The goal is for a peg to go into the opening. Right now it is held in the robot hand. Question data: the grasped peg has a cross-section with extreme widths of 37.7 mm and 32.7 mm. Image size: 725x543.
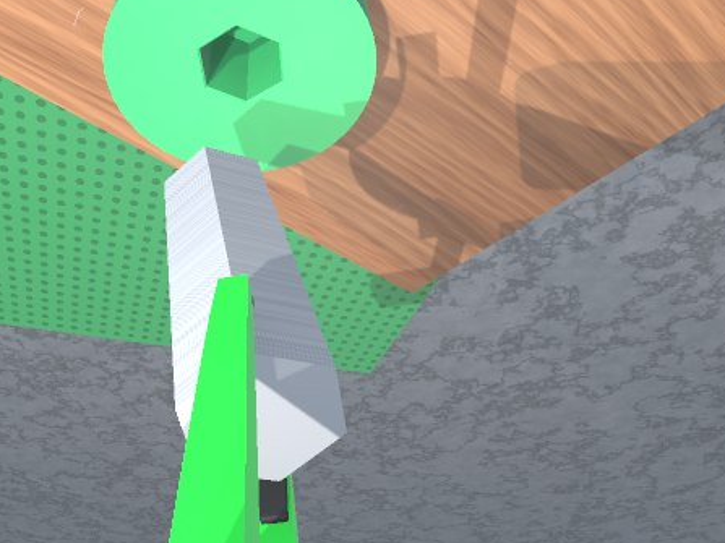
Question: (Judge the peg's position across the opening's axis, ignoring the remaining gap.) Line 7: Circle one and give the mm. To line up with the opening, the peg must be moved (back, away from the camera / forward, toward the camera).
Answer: Forward, toward the camera, 4.2 mm

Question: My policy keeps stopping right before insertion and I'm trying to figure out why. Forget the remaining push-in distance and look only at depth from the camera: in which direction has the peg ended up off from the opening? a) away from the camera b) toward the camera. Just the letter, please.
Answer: a

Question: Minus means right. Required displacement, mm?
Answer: -5.8 mm

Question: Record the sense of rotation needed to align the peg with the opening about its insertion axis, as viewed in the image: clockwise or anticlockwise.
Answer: clockwise

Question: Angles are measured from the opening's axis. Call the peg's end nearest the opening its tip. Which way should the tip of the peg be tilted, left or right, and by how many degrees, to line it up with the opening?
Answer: Right, 8 degrees

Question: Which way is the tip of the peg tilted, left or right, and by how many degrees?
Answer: Left, 8 degrees

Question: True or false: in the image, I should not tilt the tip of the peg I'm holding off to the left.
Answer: True

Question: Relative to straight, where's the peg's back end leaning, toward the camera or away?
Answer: It's leaning toward the camera.

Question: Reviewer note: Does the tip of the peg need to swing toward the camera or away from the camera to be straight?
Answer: The tip needs to swing 20° toward the camera.
